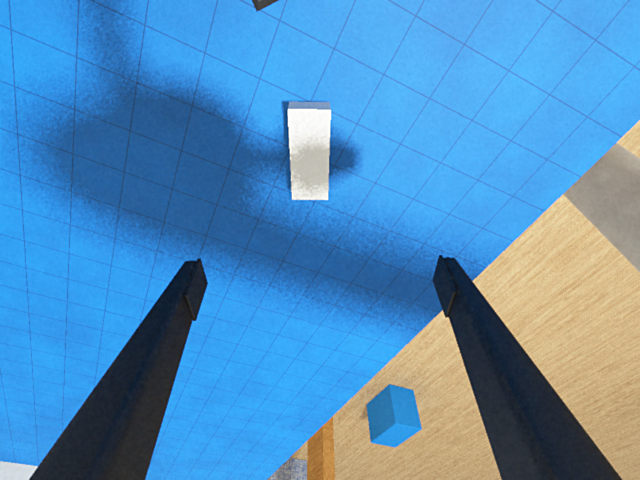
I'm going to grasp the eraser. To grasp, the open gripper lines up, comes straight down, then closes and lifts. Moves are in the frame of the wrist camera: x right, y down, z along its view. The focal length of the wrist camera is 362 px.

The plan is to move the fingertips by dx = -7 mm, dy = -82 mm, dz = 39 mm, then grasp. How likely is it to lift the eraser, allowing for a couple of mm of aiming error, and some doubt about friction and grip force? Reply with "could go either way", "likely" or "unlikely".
could go either way

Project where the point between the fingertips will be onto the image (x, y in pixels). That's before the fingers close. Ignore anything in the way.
(306, 95)

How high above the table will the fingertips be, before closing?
5 mm

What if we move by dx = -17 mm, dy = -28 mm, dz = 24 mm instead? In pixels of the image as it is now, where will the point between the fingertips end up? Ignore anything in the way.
(281, 201)

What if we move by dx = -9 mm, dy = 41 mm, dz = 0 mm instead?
(297, 376)
